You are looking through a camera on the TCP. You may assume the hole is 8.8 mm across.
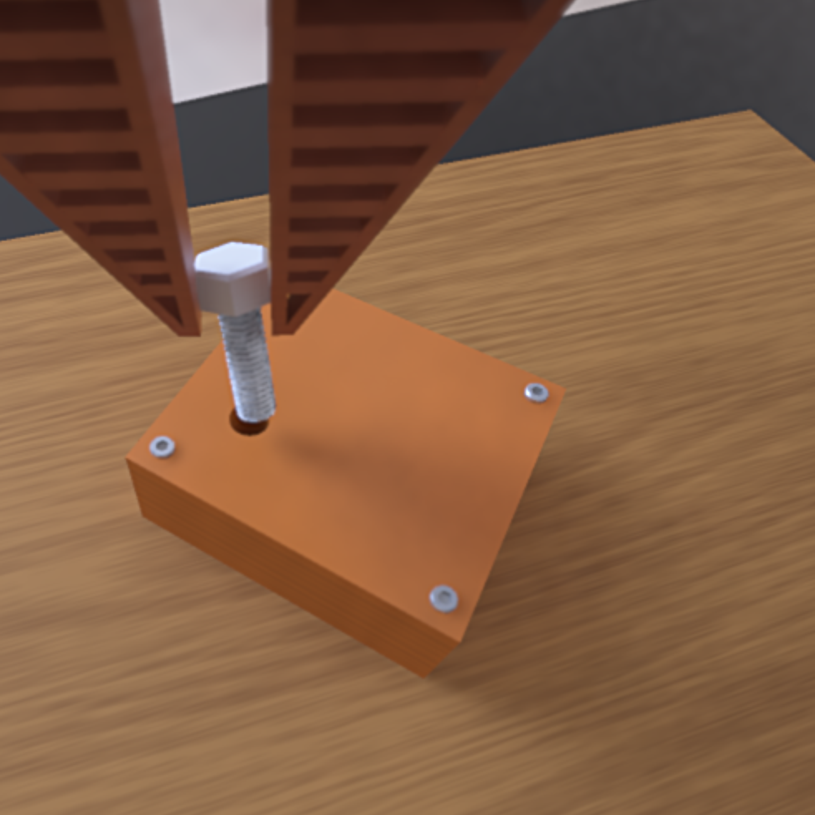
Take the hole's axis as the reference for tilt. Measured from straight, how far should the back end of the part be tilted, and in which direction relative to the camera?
17°, toward the camera
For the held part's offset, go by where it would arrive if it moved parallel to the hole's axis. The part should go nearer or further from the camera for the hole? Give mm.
Further, 3.5 mm.
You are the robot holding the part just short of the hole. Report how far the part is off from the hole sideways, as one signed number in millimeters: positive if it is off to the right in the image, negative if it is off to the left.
+1.5 mm
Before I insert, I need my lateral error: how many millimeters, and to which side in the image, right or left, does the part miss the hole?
1.5 mm, right
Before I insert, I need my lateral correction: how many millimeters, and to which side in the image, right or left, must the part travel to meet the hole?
1.5 mm, left
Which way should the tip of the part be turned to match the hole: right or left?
Left
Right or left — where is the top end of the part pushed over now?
It is pushed over to the left.
